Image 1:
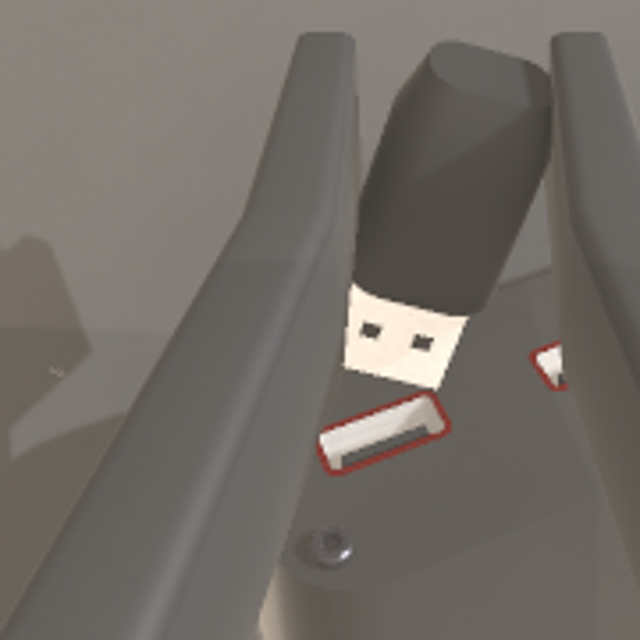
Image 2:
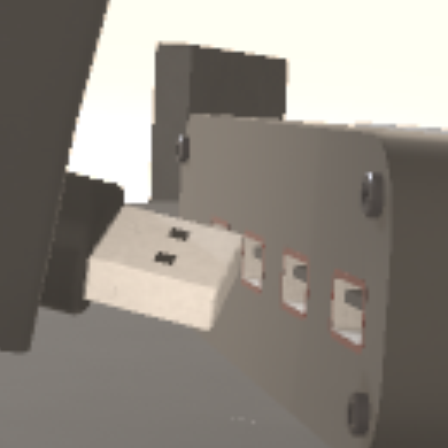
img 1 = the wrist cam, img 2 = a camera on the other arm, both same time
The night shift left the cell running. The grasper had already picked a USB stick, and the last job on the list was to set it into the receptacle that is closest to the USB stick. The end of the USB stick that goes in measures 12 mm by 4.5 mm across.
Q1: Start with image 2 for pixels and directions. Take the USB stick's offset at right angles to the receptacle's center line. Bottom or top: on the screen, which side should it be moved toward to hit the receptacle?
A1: bottom
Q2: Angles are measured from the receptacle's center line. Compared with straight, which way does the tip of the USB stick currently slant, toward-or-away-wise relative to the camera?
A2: Toward the camera
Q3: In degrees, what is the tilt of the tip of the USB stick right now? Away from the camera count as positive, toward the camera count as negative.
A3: -16.5°
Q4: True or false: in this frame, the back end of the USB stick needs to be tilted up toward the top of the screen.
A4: False
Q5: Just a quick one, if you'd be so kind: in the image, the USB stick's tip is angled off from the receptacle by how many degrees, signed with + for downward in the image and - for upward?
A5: +11.9°
